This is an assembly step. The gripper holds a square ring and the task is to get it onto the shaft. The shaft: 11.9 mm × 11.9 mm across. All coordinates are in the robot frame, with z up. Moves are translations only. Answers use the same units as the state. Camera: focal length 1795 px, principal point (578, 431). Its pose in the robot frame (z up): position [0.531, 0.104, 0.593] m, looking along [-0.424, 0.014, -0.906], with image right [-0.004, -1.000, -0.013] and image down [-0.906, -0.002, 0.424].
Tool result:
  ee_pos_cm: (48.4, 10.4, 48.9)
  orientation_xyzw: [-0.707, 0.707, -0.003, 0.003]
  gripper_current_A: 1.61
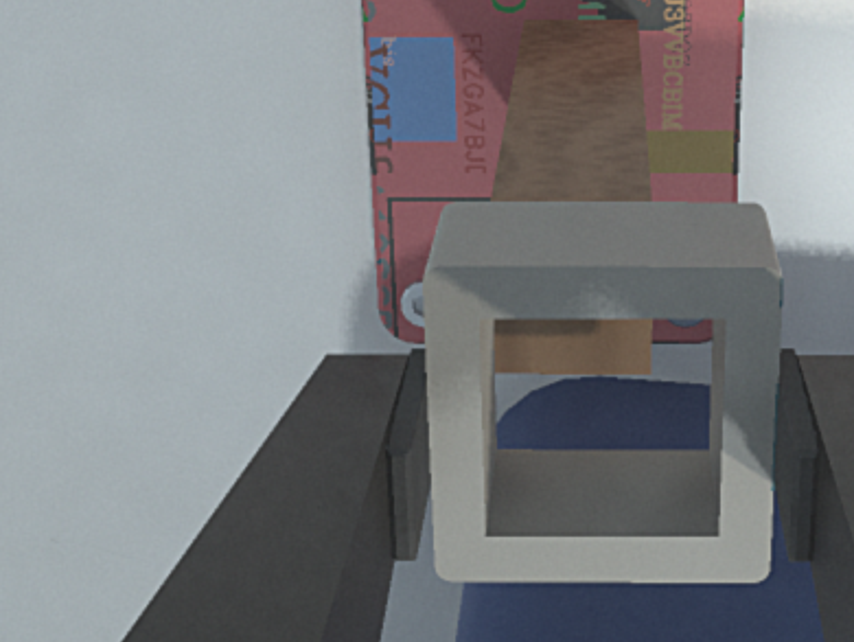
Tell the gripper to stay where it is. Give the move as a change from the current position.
(0.0, 0.0, 0.0)

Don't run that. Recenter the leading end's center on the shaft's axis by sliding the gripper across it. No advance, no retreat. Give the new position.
(48.4, 10.6, 48.9)

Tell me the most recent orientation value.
[-0.707, 0.707, -0.003, 0.003]
